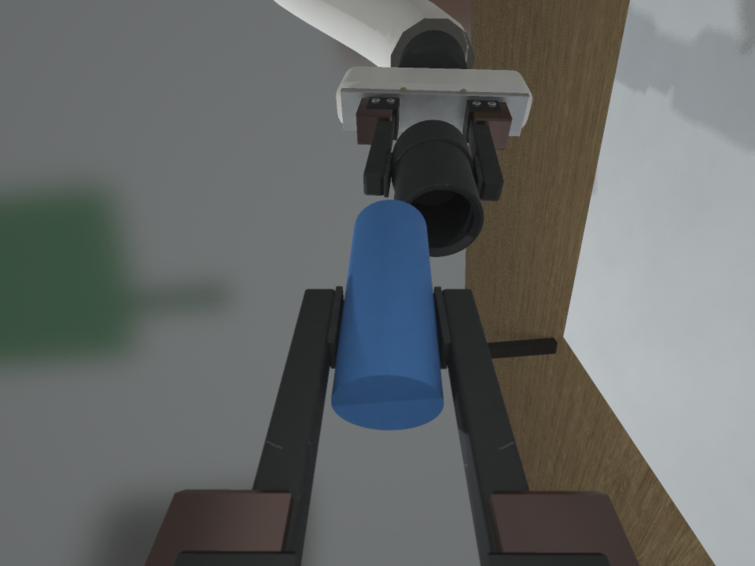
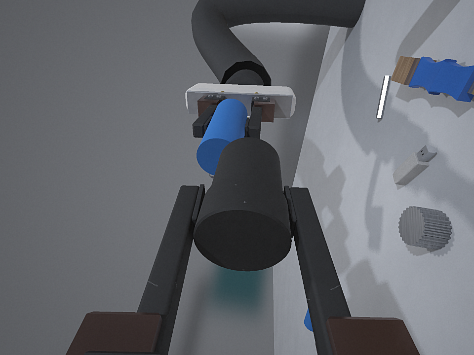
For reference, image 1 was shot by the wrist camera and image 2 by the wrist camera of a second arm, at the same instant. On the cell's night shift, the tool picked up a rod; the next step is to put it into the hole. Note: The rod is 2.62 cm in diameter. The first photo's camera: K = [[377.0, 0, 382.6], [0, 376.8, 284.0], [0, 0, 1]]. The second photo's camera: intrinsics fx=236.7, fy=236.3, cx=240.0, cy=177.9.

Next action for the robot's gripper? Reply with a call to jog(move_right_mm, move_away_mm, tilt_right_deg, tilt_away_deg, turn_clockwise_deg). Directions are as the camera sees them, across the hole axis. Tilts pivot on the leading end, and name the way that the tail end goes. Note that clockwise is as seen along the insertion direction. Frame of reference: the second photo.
jog(17.8, -4.9, 0, 0, 0)

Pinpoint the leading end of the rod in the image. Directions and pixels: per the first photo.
(390, 231)

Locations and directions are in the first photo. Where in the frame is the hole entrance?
(439, 223)

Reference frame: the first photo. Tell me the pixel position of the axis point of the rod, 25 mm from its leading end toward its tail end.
(389, 279)

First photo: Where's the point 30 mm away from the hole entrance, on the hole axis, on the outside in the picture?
(446, 278)

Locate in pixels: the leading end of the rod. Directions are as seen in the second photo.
(218, 158)

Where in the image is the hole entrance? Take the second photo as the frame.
(249, 164)

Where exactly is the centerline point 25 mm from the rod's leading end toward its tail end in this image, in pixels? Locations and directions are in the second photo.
(224, 138)

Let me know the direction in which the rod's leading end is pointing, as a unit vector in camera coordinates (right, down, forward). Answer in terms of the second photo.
[-0.08, 0.59, -0.80]

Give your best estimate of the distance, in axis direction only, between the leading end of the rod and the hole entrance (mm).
7

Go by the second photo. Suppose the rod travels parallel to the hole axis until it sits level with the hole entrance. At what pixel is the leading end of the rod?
(216, 165)

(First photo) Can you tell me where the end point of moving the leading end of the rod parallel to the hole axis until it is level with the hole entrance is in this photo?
(390, 219)
